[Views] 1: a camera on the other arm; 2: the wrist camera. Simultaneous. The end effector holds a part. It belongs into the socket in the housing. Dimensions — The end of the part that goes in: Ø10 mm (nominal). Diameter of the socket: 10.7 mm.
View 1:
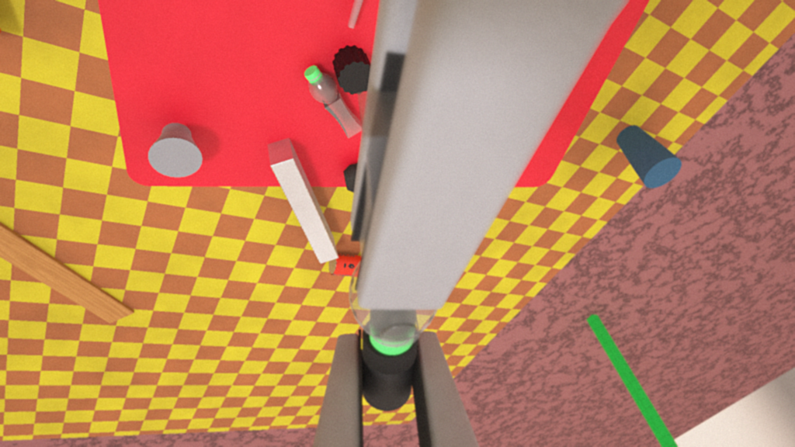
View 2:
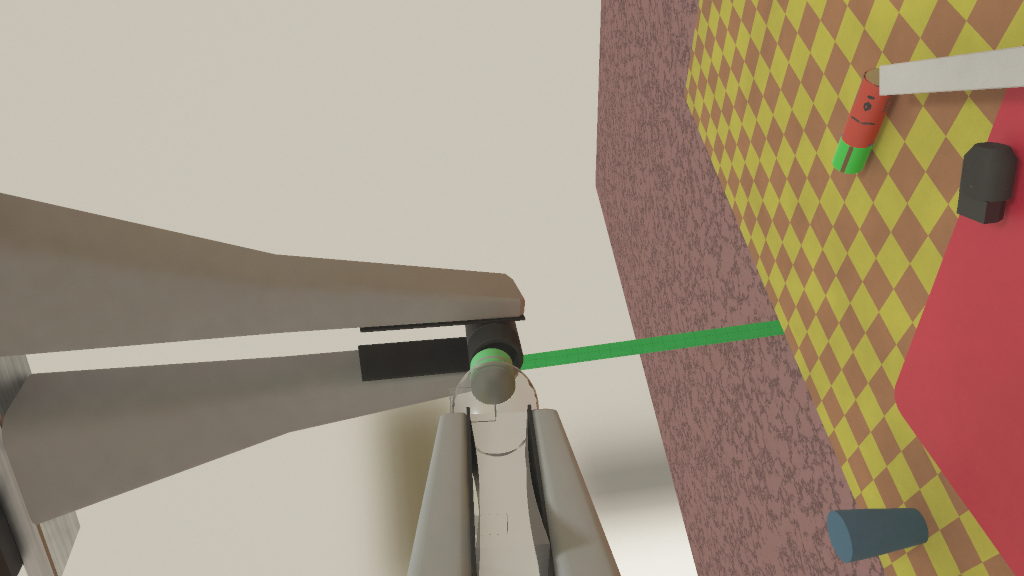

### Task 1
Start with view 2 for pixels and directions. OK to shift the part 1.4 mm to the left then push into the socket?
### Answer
Not yet. That move goes the wrong way. Tilt the part's rear end 2° to the right, pivoting on its leading end. Shift the part 1.4 mm to the right. Then slide it straight in.
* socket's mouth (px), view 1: [390, 334]
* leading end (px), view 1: [391, 336]
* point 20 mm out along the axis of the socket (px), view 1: [394, 277]
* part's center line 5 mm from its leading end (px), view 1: [392, 323]
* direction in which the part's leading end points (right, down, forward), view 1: [-0.05, 0.70, 0.71]
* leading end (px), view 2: [491, 365]
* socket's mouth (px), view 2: [496, 361]
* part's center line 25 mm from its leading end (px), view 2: [498, 434]
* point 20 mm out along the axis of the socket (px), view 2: [506, 414]
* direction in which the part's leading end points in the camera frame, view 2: [-0.09, -0.47, 0.88]
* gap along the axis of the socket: 1.4 mm
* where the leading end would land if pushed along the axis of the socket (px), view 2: [490, 362]
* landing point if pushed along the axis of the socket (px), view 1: [391, 339]
